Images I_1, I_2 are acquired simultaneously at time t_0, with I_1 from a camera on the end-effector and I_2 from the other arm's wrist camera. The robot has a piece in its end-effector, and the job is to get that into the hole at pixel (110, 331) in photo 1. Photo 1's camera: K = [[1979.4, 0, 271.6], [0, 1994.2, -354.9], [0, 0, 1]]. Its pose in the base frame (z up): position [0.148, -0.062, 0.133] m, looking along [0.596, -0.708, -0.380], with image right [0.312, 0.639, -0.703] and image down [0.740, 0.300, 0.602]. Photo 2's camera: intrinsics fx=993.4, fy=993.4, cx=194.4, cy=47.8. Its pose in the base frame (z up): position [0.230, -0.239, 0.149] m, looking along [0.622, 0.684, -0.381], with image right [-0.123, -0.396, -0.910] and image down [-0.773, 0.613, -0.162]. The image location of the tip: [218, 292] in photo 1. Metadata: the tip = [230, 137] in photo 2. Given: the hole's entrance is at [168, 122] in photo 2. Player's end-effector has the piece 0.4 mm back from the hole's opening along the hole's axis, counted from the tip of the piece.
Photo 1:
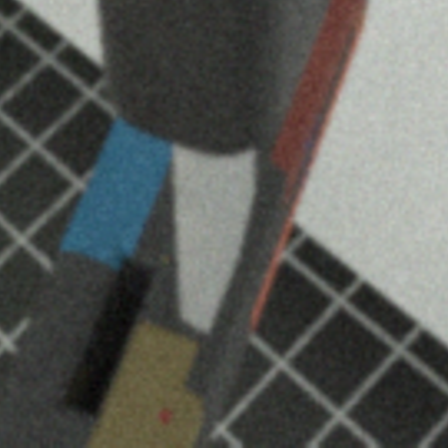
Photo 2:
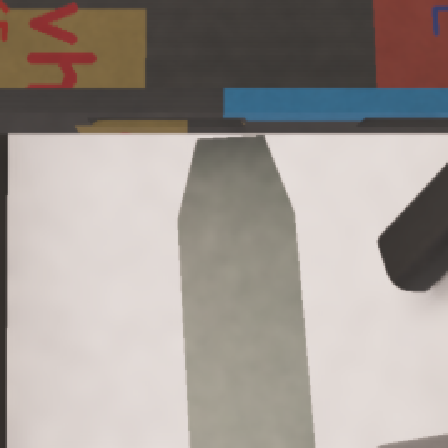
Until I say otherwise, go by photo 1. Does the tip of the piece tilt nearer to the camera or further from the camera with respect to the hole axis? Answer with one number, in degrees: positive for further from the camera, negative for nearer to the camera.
-4

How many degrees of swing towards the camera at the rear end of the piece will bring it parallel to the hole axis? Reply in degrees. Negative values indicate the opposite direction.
4

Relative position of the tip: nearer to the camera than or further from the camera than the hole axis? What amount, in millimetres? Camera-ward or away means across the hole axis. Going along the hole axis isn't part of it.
Further, 3 mm

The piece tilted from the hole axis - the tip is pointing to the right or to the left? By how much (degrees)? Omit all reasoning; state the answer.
Right, 1°

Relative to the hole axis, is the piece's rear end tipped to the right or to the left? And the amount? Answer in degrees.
Left, 1°

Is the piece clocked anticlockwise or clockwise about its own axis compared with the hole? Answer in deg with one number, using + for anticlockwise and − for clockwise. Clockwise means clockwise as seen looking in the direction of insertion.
0
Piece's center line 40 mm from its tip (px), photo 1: [216, 65]
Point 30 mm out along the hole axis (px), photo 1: [100, 204]
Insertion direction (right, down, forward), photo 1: [-0.04, 0.58, 0.82]
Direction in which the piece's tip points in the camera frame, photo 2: [-0.06, -0.96, 0.28]
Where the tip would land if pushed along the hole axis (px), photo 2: [230, 134]
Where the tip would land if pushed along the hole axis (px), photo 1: [218, 293]

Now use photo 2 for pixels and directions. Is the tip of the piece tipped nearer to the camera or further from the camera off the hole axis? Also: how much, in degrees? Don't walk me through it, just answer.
Further, 3°

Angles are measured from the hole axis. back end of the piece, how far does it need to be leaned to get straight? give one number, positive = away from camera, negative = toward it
+3°
